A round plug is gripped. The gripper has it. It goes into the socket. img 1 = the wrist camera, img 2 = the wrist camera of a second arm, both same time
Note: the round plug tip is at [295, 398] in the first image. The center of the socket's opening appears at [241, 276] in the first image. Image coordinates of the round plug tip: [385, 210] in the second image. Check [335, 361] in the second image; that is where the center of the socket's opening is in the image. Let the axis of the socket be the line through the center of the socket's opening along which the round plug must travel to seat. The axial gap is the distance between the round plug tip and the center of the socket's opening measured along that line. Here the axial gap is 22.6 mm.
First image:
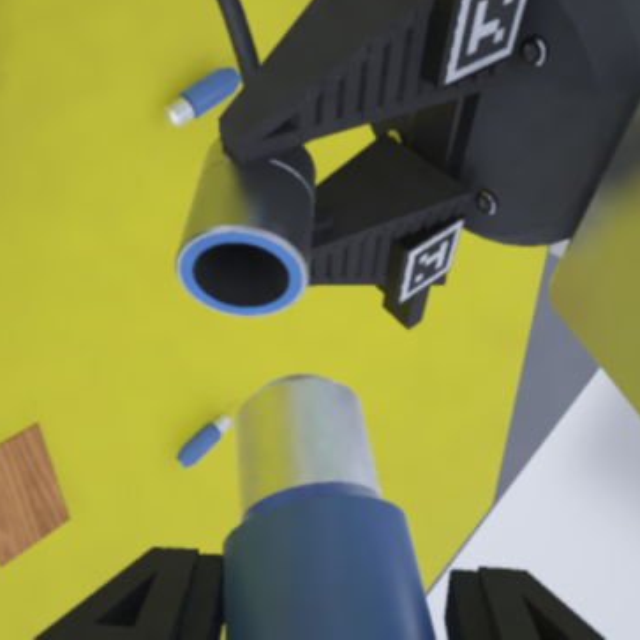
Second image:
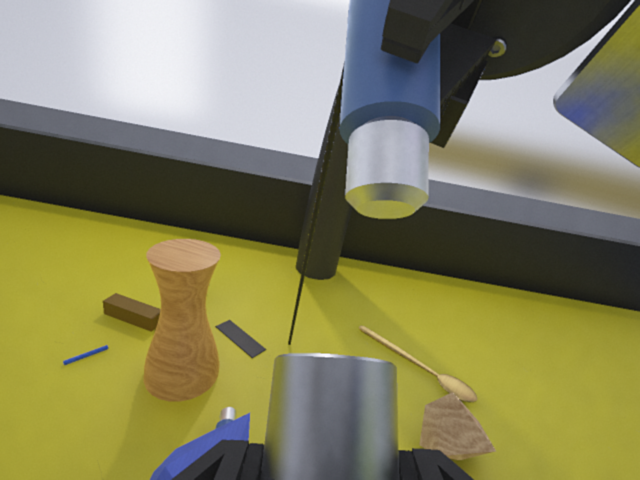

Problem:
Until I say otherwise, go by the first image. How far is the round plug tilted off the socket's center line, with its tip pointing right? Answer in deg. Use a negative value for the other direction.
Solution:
-11

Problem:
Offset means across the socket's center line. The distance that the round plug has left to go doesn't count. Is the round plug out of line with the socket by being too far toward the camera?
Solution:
Yes

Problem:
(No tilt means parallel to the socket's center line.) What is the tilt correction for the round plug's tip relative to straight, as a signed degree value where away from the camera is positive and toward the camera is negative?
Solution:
-2°

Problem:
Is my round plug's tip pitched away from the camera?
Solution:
Yes.

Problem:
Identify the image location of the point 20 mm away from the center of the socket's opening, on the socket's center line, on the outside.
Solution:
[218, 404]

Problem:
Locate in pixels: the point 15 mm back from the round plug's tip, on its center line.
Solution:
[317, 549]

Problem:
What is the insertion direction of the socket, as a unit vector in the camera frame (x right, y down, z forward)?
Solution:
[0.06, -0.68, 0.74]

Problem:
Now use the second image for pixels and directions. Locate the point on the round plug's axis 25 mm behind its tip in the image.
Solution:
[390, 75]

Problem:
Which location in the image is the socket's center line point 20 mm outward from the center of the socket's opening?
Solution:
[340, 245]

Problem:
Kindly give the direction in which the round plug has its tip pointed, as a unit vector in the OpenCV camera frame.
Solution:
[-0.08, 0.97, -0.23]

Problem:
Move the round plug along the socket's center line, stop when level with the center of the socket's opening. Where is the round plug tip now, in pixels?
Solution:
[387, 358]

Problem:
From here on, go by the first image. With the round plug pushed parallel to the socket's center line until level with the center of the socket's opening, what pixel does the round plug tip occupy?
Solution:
[307, 247]
